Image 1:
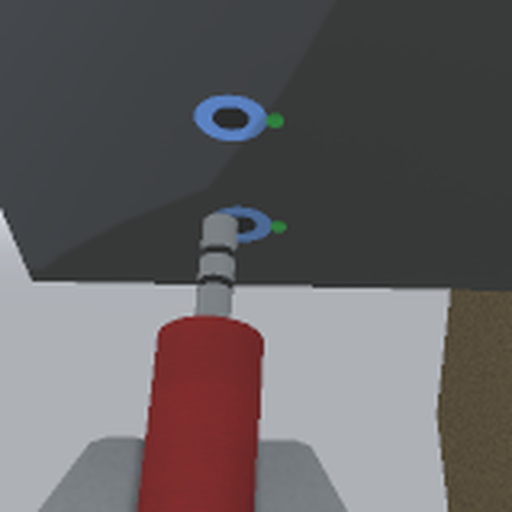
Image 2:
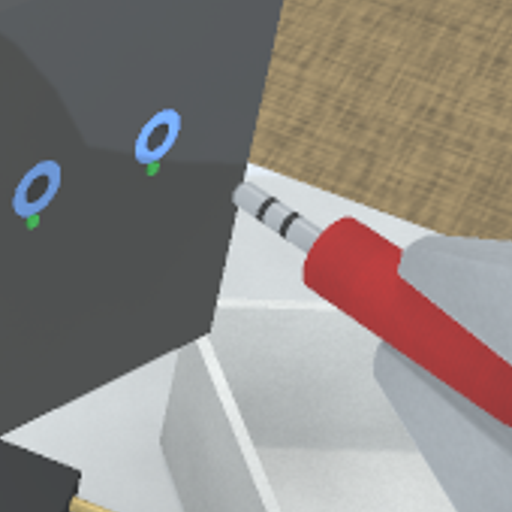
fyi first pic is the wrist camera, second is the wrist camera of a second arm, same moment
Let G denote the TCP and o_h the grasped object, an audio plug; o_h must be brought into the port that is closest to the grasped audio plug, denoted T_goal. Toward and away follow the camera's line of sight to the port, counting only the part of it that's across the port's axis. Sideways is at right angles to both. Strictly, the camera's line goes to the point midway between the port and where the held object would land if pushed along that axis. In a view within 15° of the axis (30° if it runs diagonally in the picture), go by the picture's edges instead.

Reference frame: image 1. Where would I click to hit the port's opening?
(231, 118)
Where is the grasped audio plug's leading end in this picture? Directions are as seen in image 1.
(221, 218)
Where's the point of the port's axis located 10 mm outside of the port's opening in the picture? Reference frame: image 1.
(225, 191)
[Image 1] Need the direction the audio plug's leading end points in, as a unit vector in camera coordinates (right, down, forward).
[0.02, -0.82, 0.57]
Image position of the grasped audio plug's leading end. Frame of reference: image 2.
(239, 191)
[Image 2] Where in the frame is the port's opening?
(157, 136)
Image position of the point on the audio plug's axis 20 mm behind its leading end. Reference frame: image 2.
(372, 280)
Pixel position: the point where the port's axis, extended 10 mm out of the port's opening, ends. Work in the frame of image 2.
(217, 177)
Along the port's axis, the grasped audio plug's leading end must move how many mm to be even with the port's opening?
13.5 mm
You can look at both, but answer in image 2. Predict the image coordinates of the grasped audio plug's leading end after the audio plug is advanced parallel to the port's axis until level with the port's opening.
(158, 135)
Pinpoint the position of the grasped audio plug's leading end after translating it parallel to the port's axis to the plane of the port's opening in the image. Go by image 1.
(229, 118)
